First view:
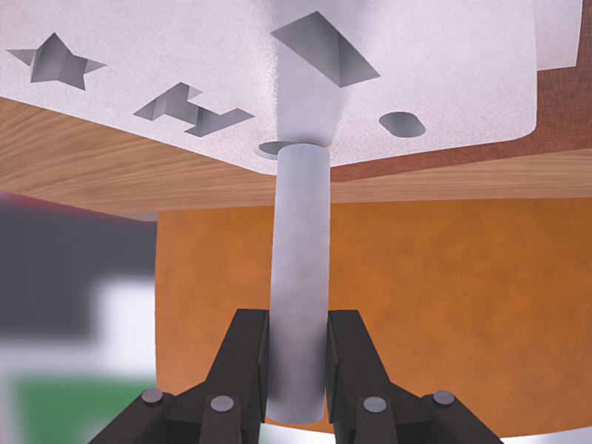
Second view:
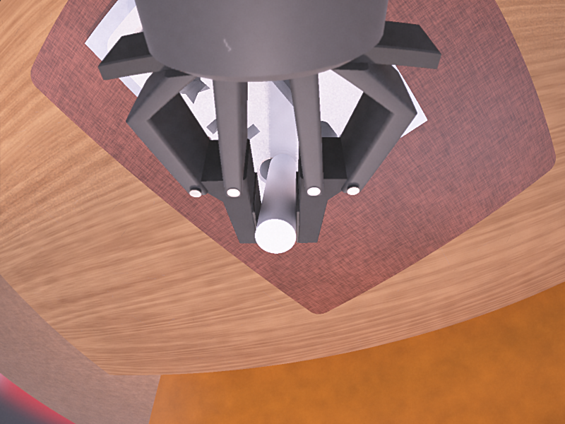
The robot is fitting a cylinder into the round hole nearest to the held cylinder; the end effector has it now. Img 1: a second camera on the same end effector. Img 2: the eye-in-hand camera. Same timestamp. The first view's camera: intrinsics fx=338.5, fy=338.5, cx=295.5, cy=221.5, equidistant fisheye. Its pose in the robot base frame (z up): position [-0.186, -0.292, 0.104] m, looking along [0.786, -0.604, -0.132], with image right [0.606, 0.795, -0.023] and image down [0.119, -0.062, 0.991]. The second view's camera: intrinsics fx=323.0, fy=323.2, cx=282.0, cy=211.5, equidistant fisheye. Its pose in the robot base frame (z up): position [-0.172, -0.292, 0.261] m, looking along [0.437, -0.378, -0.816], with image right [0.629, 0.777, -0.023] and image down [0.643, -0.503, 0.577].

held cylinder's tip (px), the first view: (304, 155)
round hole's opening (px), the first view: (283, 151)
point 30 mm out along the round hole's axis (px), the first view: (280, 234)
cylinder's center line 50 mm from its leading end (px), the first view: (299, 303)
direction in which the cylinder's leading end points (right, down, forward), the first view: [0.04, -0.97, 0.24]
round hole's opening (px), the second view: (272, 171)
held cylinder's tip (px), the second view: (282, 166)
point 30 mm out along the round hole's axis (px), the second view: (270, 194)
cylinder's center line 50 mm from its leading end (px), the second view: (279, 199)
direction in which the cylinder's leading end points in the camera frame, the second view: [0.04, -0.49, 0.87]
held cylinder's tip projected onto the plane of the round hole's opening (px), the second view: (283, 164)
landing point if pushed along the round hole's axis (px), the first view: (304, 147)
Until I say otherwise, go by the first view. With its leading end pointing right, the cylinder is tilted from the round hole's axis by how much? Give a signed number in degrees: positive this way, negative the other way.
1
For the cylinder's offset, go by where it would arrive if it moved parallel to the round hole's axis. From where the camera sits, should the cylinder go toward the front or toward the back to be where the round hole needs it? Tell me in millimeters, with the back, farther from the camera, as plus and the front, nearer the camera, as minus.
+5.5 mm
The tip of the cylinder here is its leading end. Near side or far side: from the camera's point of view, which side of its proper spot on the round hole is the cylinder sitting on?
Near side
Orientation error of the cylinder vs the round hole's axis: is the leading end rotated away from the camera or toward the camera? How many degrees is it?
away, 6°
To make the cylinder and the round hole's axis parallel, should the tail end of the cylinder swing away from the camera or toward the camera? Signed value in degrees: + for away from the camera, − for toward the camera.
6
